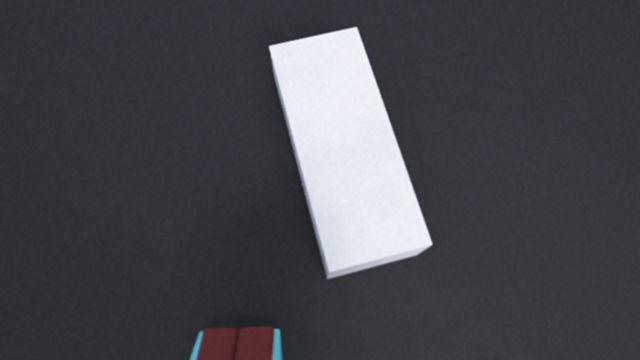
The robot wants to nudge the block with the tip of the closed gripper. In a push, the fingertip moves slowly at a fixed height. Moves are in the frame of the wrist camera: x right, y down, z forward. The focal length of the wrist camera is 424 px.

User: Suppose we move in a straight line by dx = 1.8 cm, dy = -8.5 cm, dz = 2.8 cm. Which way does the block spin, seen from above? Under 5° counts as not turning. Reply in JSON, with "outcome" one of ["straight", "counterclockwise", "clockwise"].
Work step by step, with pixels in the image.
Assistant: The push goes from (242, 347) to (308, 71).
In the image, it goes mostly up.
The center of mass is at (342, 149).
The push's line passes left of the center of mass.
Pushing up, left of the center of mass, turns it clockwise.
Answer: {"outcome": "clockwise"}
